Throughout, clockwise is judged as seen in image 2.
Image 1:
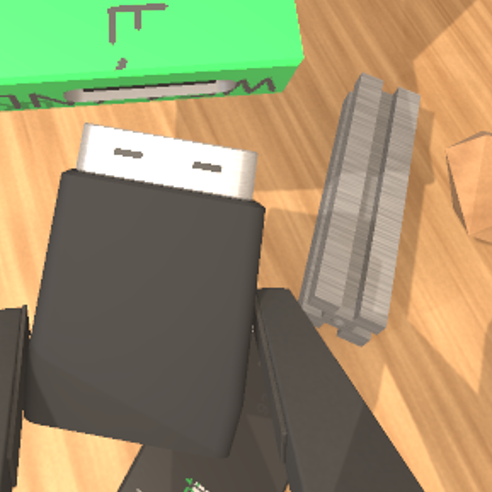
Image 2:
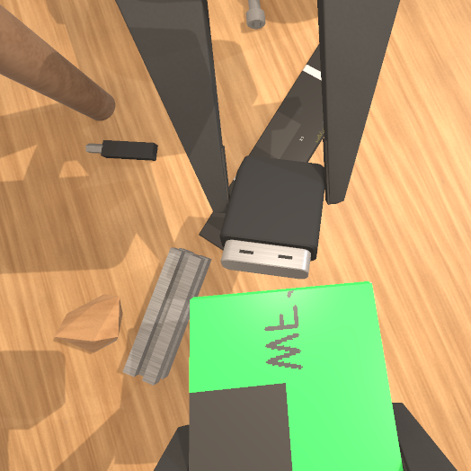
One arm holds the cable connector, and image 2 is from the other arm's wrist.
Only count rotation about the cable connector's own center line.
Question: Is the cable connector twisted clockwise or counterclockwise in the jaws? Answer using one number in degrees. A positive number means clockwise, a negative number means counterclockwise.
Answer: 1
